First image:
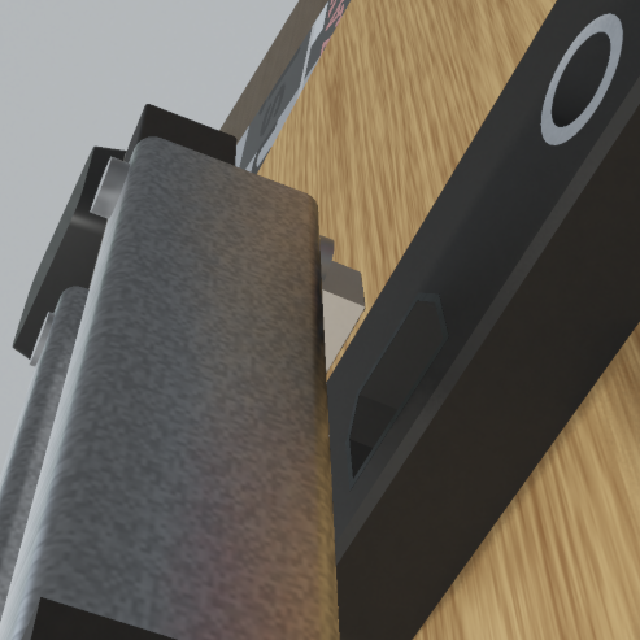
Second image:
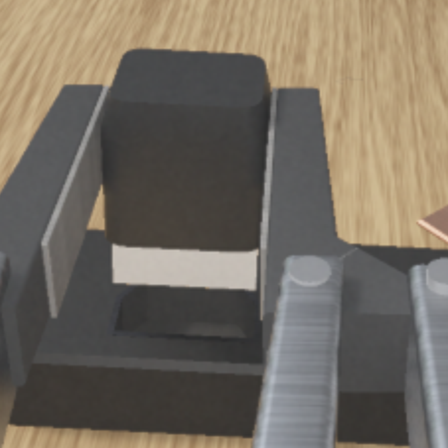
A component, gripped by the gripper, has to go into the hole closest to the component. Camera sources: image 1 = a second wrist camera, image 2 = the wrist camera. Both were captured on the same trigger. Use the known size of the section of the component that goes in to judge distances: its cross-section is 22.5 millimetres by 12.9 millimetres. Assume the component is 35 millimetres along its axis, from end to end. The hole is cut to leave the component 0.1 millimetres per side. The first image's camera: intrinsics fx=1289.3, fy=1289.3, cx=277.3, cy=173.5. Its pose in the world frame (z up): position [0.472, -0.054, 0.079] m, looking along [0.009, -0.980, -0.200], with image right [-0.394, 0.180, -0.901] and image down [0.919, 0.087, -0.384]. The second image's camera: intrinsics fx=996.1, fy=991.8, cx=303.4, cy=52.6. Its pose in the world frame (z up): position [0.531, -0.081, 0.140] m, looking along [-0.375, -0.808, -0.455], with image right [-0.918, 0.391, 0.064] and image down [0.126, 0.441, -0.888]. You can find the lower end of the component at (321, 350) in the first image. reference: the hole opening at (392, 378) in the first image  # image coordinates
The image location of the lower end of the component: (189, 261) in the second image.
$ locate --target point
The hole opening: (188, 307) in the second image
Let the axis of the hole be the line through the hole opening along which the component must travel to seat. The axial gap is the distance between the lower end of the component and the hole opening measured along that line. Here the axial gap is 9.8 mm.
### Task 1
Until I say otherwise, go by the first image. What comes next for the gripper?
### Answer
It's lined up and straight, so push it straight in.
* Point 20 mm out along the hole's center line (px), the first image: (245, 320)
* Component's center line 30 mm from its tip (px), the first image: (92, 260)
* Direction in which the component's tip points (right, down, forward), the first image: [0.90, 0.38, 0.20]
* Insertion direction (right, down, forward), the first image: [0.90, 0.38, 0.20]
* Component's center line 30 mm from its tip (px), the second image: (189, 104)
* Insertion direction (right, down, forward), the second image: [-0.06, 0.89, 0.45]
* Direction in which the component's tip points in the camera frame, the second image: [-0.06, 0.89, 0.45]
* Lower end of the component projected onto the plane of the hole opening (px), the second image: (188, 307)
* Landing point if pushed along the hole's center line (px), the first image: (392, 378)
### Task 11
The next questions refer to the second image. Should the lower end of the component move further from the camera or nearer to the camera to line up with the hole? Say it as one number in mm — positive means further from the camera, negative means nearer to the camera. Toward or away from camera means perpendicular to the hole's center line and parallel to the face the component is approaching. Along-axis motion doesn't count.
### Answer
0.0
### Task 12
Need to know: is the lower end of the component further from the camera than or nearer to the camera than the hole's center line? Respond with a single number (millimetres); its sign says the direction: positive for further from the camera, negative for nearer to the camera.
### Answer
0.0
